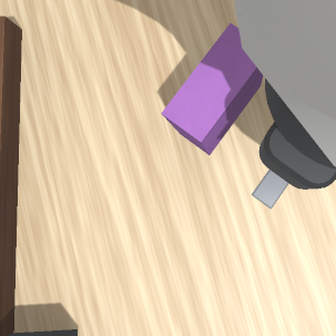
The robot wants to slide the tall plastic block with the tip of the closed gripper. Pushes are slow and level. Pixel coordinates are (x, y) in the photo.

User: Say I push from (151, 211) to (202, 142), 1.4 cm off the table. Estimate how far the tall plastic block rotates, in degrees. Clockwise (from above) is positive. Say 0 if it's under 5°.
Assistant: 0
